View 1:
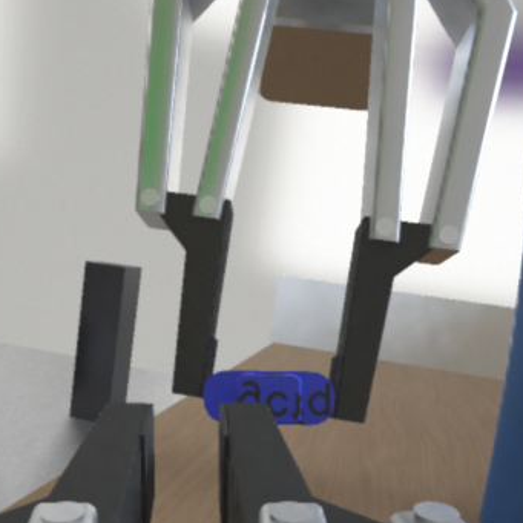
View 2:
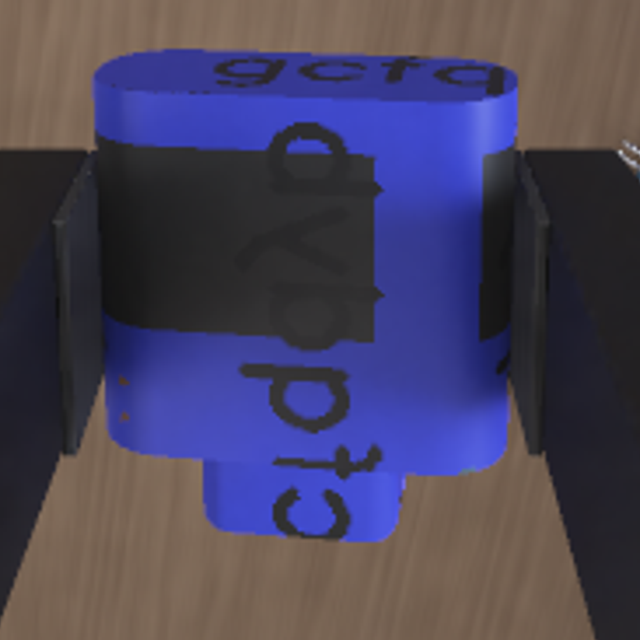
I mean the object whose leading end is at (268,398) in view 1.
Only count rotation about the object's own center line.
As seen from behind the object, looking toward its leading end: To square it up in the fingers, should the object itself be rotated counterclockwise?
yes
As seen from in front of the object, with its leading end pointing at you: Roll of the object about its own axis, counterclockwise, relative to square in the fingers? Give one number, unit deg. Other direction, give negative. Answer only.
8
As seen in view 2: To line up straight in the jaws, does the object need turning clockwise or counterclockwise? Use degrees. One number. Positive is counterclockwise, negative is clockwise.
8
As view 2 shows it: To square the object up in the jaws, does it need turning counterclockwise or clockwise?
counterclockwise
